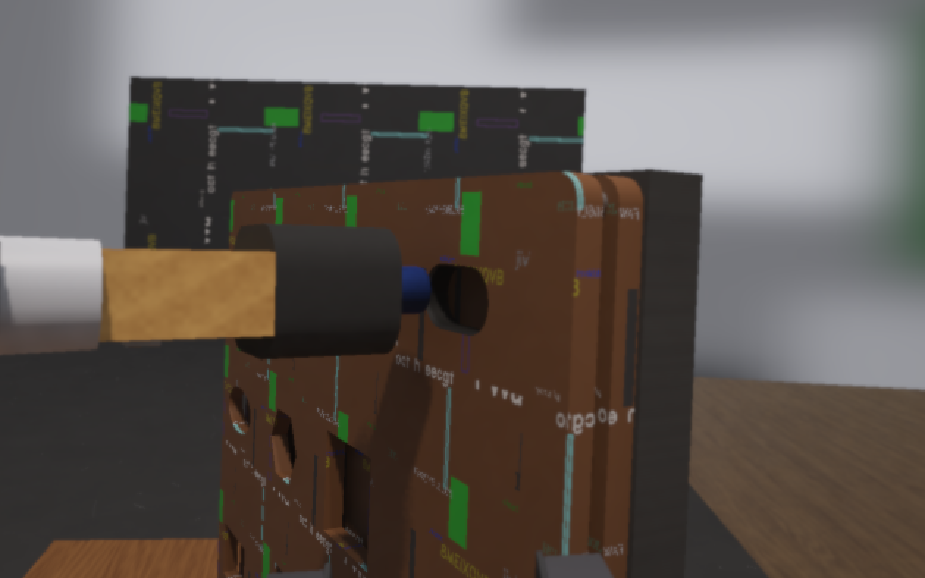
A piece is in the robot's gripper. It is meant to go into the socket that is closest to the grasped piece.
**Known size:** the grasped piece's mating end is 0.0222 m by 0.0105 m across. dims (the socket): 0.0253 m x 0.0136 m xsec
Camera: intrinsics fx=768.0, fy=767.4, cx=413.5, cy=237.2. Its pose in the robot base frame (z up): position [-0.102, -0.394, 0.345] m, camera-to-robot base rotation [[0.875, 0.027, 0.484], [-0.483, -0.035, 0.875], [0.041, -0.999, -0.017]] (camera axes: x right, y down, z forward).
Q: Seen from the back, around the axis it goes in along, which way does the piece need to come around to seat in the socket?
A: Clockwise

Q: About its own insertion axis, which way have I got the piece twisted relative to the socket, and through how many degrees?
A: Counterclockwise, through 3 degrees.

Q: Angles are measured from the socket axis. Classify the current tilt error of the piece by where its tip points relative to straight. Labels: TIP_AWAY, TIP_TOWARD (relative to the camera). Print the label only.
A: TIP_TOWARD

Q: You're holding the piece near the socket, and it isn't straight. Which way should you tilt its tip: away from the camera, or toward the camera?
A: away

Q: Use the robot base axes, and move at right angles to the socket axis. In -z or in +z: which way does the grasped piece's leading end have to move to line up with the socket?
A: -z

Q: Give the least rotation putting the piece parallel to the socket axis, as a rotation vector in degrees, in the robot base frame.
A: [0, 0, 2]

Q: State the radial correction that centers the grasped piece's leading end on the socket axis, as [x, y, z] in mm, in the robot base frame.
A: [0.0, -8.6, -1.3]

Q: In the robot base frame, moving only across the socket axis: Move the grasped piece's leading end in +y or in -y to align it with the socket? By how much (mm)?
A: -y, 9 mm

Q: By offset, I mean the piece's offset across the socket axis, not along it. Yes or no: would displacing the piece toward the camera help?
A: Yes

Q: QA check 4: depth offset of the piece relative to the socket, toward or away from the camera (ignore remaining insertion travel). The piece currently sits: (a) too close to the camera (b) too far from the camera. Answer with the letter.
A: b

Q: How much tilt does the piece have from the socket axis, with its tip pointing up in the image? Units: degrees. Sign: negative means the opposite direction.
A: 0

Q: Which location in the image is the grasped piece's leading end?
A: (408, 289)

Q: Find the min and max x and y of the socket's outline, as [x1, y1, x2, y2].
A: [426, 266, 486, 332]

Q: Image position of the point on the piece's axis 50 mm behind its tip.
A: (182, 290)

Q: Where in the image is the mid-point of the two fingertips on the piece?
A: (2, 281)

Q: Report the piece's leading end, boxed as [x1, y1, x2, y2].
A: [389, 266, 430, 312]

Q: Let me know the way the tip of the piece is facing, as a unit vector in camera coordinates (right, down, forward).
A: [0.89, 0.03, 0.46]

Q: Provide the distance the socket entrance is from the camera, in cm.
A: 17.1 cm

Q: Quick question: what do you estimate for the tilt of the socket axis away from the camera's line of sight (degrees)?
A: 58°

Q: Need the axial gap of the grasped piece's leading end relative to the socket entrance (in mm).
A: 7 mm

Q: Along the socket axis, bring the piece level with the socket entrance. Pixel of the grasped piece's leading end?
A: (435, 288)
